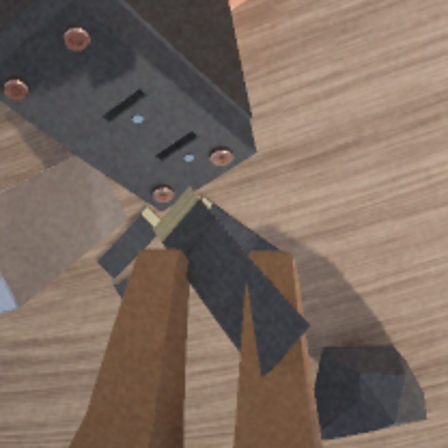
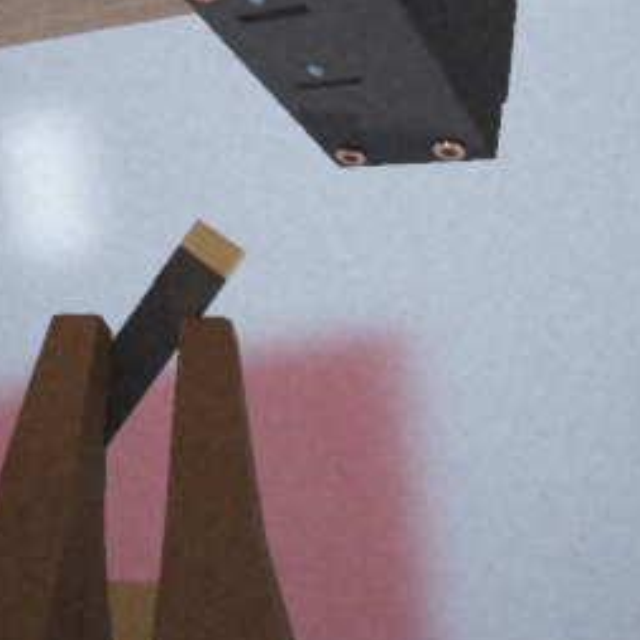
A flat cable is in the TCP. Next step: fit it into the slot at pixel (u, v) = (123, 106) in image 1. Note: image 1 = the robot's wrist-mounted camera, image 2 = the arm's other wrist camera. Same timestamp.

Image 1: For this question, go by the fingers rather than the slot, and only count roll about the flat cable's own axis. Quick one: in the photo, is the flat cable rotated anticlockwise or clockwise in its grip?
It's rotated anticlockwise in its grip.
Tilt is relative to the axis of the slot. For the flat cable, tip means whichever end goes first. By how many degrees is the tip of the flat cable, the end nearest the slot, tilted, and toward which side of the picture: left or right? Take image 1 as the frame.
17.9° to the left
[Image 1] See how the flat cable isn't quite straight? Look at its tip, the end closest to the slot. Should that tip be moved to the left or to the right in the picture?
Right
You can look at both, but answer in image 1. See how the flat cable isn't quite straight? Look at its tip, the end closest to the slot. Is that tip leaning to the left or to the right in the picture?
Left
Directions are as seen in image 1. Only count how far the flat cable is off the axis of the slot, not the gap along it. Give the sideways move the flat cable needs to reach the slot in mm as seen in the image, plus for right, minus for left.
-7.9 mm
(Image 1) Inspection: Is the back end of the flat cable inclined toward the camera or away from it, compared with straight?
The back end is inclined 17.9° toward the camera.
